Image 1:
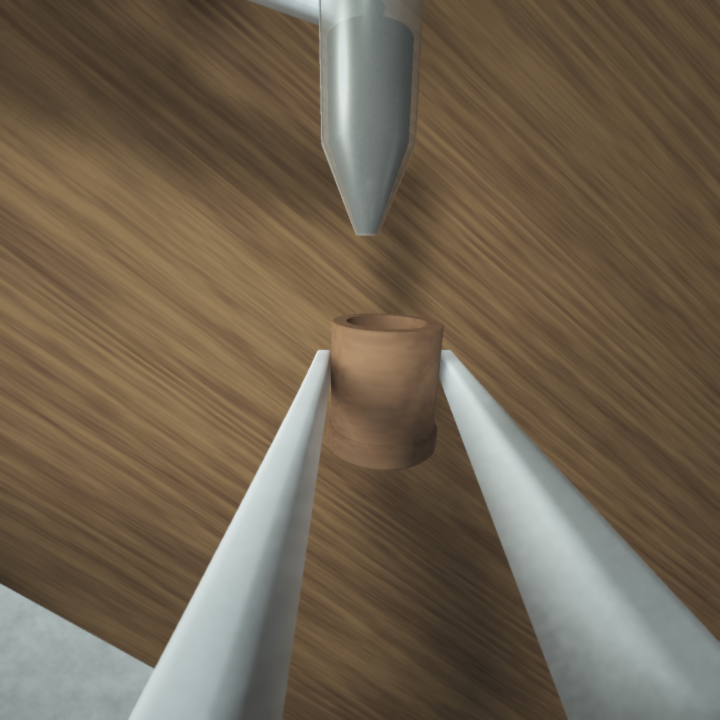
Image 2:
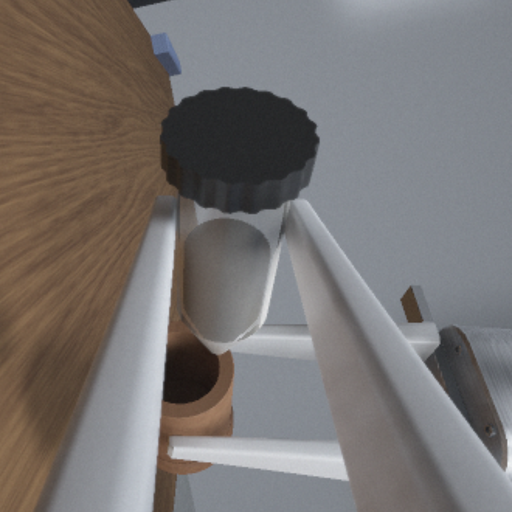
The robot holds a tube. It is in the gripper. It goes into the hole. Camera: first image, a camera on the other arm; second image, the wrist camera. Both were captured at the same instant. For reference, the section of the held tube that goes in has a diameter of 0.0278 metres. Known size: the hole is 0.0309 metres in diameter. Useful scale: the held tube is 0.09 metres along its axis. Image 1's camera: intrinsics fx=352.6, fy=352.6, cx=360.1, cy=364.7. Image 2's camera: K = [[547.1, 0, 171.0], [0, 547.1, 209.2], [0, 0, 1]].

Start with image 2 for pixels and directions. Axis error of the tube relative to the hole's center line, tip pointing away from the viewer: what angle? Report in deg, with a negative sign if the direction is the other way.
+1
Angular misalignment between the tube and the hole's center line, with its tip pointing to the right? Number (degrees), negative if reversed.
-2
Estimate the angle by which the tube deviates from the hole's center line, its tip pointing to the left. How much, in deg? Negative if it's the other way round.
+2
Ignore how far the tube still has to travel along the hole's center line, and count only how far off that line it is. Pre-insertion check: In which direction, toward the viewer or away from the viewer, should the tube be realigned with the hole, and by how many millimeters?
Away from the viewer, 8.8 mm
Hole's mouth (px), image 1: [387, 321]
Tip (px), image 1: [367, 235]
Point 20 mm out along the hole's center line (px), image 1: [390, 266]
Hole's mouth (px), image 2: [179, 366]
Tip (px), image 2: [217, 345]
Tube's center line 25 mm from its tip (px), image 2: [221, 302]
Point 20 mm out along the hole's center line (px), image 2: [178, 337]
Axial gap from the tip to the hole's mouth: 29.4 mm
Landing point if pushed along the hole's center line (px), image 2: [215, 387]
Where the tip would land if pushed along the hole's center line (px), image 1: [363, 327]
